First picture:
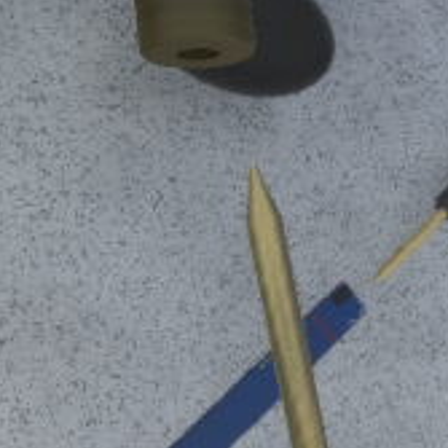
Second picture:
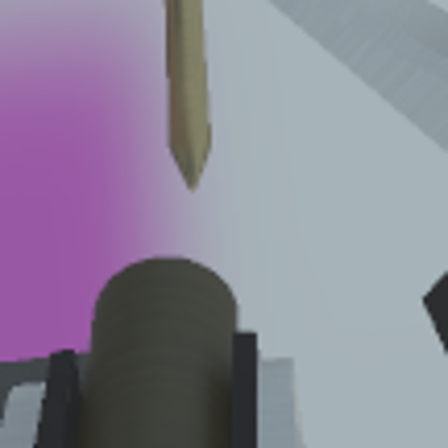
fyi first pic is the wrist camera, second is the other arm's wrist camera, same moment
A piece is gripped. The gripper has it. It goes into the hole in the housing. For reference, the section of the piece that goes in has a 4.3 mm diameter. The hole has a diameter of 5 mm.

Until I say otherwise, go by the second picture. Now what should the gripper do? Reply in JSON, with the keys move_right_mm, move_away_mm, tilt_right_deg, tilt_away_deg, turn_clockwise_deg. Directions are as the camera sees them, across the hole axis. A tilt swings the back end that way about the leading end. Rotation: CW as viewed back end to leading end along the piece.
{"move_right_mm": -1.7, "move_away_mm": 4.5, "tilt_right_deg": 4, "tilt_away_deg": 8, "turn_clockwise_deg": 0}
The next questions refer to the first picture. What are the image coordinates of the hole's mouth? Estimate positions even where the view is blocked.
[198, 54]
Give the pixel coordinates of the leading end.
[252, 165]
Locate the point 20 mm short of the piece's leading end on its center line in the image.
[286, 332]
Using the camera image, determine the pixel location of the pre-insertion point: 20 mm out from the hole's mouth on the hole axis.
[215, 225]
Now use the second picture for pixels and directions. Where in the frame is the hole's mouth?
[166, 316]
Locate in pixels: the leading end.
[192, 189]
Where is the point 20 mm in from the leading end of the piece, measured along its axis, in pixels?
[186, 64]
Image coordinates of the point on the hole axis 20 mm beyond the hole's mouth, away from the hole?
[174, 191]
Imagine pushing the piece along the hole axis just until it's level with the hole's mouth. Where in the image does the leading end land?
[188, 273]
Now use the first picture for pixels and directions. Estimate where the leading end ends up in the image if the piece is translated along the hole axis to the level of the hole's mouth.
[241, 53]
